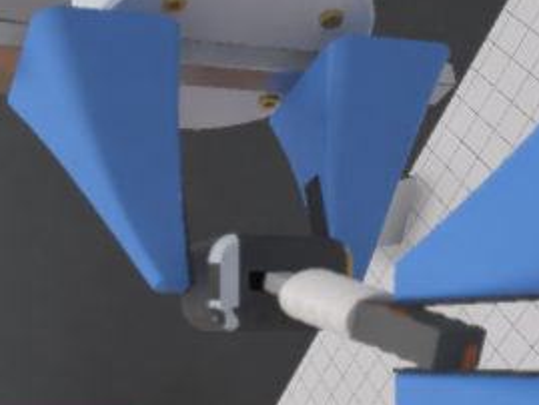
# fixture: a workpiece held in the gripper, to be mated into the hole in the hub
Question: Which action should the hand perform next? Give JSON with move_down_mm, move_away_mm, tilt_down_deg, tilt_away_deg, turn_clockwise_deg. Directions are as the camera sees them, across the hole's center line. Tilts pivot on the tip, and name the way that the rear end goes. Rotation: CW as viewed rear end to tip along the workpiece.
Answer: {"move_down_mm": -0.3, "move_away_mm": -1.7, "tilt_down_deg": -16, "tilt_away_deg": -9, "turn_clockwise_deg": -2}
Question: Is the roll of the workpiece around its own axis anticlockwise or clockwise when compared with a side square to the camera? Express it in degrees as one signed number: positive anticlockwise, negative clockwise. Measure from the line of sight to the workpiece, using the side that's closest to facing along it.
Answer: 15
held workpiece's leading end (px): (277, 281)
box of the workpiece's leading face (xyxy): [263, 271, 291, 290]
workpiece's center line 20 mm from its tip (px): (349, 308)
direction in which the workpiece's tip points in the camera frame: [-0.46, -0.29, 0.84]
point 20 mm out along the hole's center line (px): (316, 275)
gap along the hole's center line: 2.3 mm
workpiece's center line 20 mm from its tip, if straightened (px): (333, 275)
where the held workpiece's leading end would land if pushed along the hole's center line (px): (272, 281)
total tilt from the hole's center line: 19 deg
